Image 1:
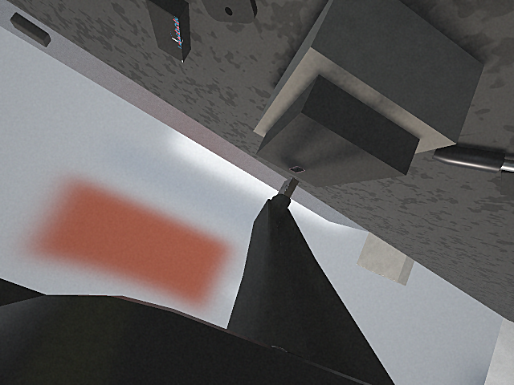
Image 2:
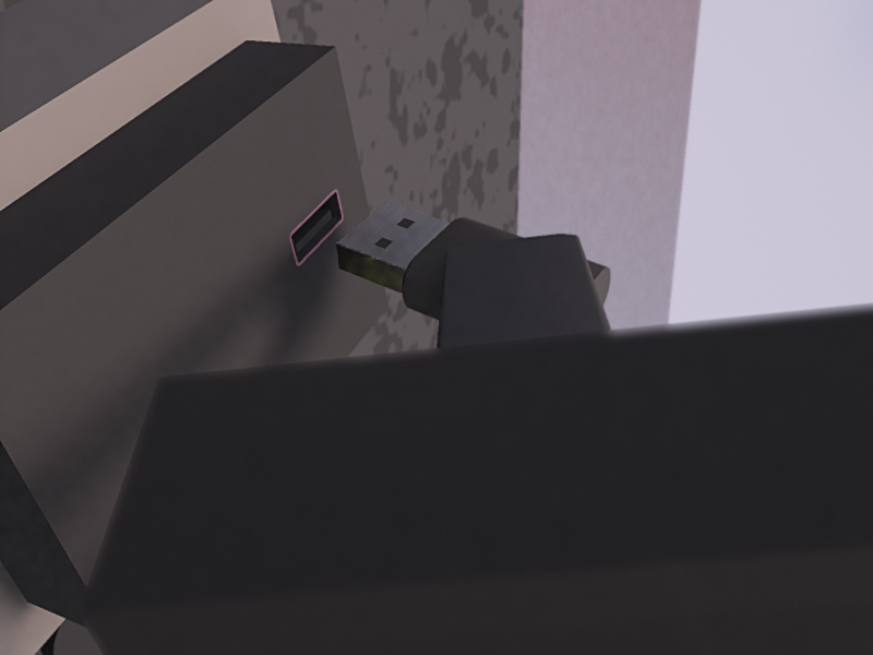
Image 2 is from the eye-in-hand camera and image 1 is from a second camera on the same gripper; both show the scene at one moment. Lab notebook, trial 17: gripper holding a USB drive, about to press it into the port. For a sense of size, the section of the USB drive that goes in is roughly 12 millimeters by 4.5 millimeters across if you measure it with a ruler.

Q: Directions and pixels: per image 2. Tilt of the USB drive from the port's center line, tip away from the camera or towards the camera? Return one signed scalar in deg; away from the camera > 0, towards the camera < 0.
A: 1
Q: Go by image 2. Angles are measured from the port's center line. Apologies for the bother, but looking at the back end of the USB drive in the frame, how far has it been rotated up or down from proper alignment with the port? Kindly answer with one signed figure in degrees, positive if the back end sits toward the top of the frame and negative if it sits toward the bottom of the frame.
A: -9°
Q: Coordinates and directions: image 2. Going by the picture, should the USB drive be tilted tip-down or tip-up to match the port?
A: tip-down
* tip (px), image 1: [291, 181]
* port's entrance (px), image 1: [296, 169]
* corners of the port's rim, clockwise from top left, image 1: [289, 169], [297, 166], [304, 170], [296, 172]
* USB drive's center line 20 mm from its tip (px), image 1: [275, 210]
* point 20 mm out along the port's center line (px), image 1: [282, 200]
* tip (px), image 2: [362, 233]
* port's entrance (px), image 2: [317, 226]
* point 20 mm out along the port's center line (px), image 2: [441, 247]
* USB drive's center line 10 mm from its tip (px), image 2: [421, 256]
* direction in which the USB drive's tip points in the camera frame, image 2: [-0.84, -0.34, 0.42]
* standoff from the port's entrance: 7.6 mm
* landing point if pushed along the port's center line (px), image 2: [317, 226]
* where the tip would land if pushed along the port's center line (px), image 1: [297, 169]
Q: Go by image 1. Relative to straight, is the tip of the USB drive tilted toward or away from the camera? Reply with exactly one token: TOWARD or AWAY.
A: AWAY
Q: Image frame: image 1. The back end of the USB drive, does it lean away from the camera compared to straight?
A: No
